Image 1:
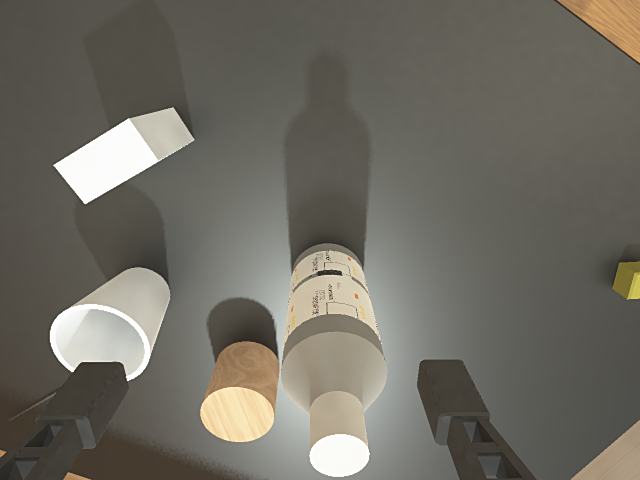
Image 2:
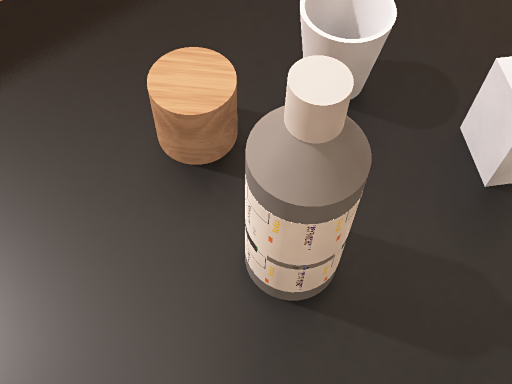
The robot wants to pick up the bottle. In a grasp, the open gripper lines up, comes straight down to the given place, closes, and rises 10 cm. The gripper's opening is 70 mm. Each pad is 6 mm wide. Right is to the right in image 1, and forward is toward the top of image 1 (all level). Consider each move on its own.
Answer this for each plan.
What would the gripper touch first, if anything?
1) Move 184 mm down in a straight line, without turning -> Nothing
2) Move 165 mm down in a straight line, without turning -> Nothing
